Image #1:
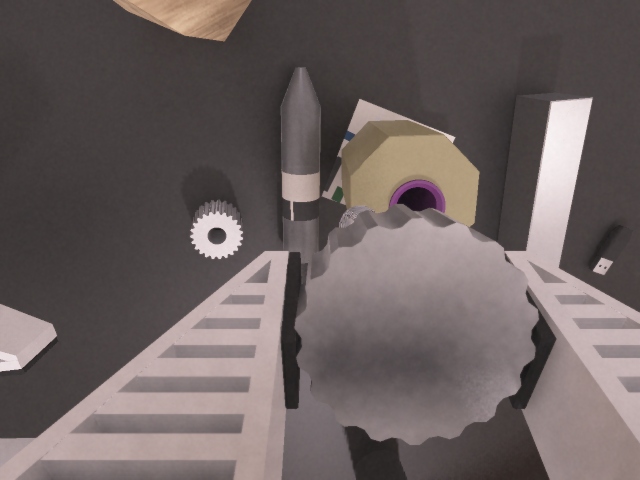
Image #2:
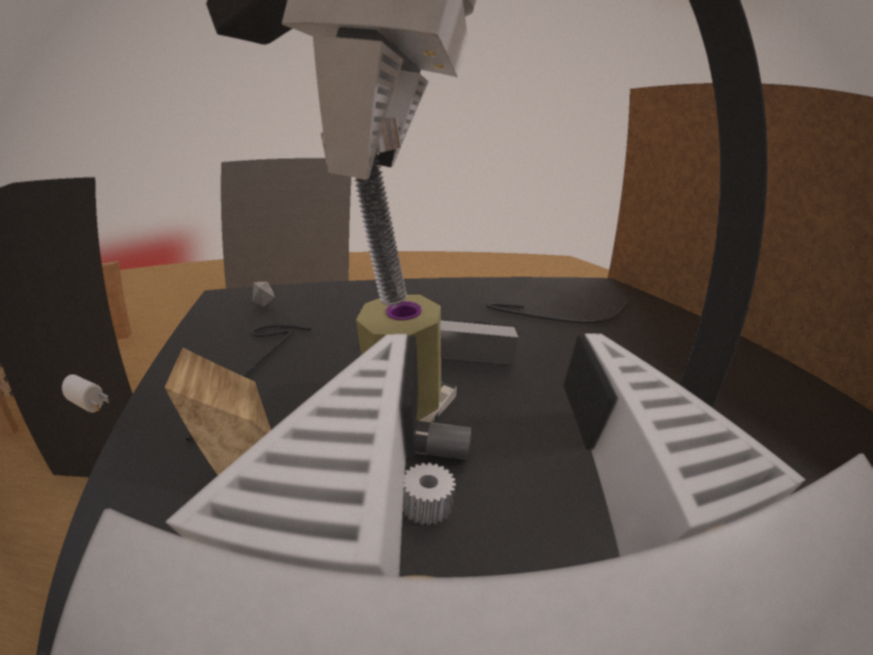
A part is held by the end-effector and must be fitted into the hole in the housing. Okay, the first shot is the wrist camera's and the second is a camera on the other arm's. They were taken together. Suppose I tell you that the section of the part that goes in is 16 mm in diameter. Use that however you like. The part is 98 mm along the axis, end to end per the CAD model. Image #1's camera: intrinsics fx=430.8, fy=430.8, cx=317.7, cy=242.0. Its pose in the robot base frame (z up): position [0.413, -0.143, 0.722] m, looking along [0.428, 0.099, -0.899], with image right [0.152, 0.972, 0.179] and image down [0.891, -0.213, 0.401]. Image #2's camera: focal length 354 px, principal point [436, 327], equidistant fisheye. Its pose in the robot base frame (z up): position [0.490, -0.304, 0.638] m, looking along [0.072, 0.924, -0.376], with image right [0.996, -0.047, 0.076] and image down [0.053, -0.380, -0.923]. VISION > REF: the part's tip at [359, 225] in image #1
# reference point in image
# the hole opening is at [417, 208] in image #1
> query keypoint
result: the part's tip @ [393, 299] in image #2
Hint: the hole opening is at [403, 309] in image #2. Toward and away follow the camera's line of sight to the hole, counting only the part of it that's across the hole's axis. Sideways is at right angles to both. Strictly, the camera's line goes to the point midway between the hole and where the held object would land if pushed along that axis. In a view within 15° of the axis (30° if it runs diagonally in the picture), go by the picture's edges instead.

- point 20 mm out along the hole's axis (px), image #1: [428, 222]
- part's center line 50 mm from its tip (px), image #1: [376, 259]
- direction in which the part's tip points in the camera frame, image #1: [0.00, -0.22, 0.98]
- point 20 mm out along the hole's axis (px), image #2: [402, 282]
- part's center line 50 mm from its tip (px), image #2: [376, 215]
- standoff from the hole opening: 21.3 mm
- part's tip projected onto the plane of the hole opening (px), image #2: [396, 330]
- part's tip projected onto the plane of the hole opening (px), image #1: [355, 210]
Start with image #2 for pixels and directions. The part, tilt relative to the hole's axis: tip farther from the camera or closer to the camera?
closer
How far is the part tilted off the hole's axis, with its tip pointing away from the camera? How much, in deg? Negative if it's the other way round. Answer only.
-2
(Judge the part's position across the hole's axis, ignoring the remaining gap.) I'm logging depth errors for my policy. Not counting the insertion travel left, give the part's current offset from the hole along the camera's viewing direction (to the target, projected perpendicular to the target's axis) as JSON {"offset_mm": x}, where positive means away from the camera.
{"offset_mm": -25.9}
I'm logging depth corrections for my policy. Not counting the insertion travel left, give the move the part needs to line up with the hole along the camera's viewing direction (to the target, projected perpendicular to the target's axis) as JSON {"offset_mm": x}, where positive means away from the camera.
{"offset_mm": 25.9}
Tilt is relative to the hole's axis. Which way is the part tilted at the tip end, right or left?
Right
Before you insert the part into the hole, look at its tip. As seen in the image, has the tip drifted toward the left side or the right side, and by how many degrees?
The right side, 7 degrees
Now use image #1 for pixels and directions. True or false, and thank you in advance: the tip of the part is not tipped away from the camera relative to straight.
False
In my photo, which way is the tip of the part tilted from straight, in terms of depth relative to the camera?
Away from the camera
